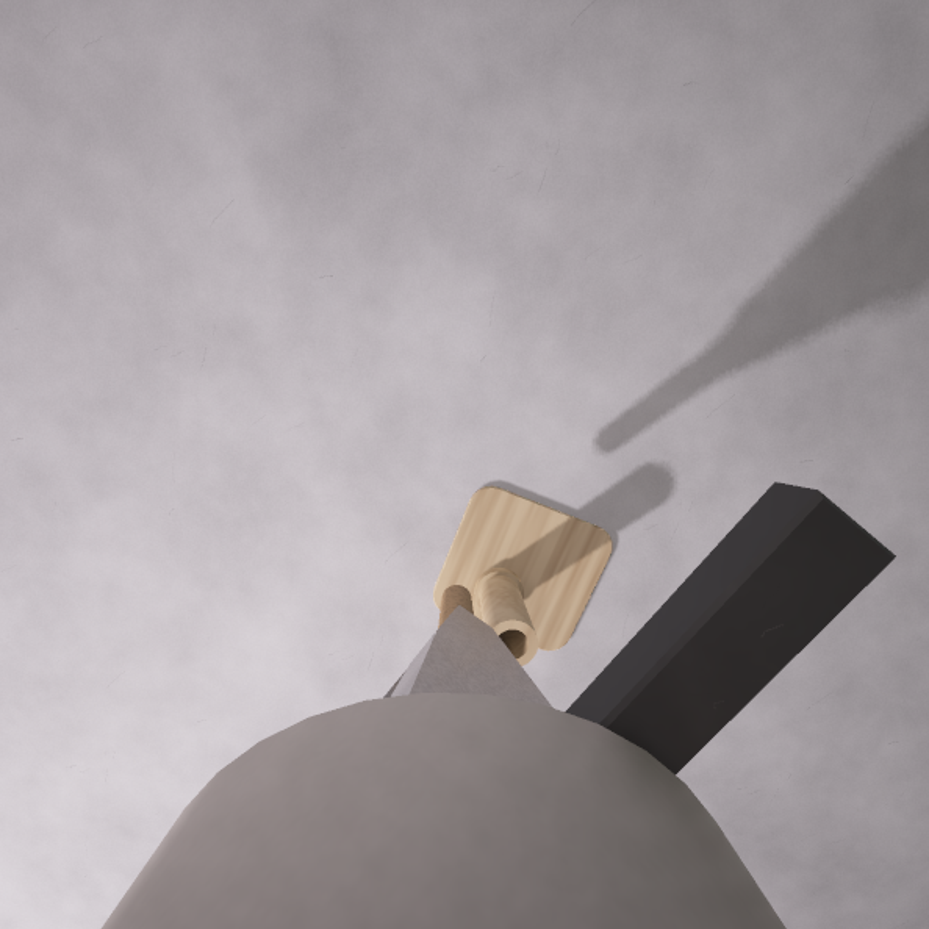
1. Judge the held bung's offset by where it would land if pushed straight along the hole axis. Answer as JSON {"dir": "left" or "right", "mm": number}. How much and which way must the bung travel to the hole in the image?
{"dir": "right", "mm": 17.4}
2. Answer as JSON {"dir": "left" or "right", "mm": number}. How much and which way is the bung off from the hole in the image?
{"dir": "left", "mm": 17.4}
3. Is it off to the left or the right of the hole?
left
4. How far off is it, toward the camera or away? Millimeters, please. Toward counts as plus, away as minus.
+20.2 mm
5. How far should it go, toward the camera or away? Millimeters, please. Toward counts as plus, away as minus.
-20.2 mm
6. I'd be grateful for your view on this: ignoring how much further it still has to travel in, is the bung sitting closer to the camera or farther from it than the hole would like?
closer
